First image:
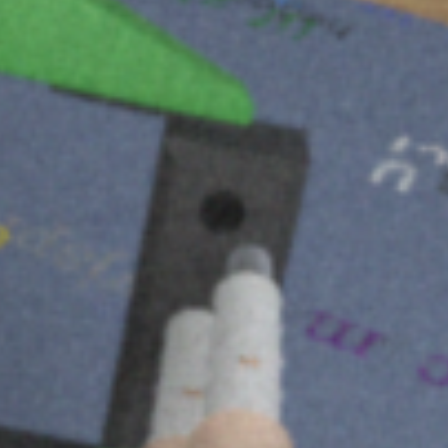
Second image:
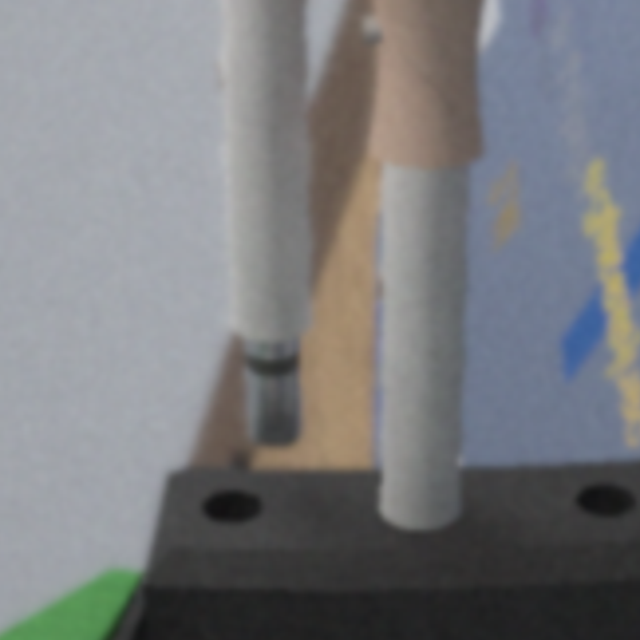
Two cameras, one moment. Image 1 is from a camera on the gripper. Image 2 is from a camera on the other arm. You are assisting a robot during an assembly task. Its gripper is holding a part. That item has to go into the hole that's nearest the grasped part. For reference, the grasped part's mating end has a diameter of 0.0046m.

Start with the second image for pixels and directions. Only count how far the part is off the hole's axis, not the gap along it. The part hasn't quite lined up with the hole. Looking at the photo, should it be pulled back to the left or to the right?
It should be pulled back to the left.

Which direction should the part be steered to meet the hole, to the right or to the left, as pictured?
It should be steered to the left.

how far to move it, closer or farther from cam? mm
closer, 3.5 mm
